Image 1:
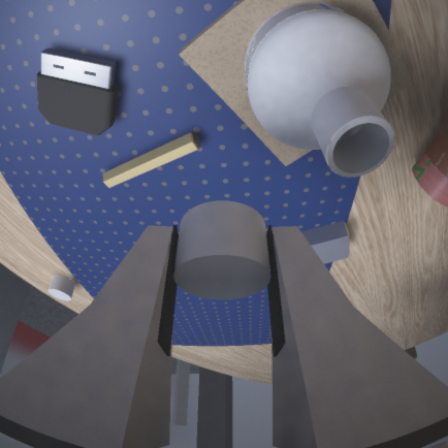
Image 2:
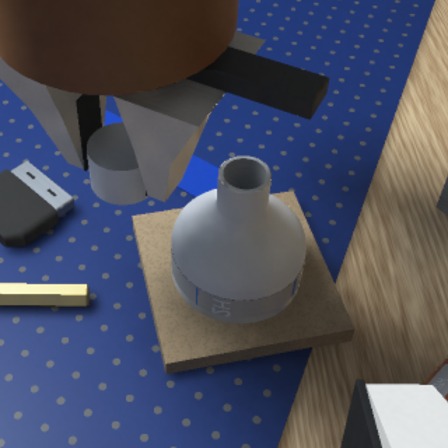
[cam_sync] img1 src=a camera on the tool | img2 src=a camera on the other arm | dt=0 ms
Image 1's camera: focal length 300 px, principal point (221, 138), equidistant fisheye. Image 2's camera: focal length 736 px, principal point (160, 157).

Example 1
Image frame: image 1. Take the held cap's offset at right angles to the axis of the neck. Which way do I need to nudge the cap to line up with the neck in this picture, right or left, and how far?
Right, 38 mm

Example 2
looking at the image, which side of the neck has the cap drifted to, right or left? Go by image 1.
left

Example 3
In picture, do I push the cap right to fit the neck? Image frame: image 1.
Yes

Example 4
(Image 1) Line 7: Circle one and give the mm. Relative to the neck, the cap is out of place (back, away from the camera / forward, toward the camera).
Back, away from the camera, 13 mm

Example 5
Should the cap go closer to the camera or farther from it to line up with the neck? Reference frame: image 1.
Closer

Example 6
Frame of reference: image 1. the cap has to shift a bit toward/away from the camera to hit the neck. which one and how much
toward, 13 mm
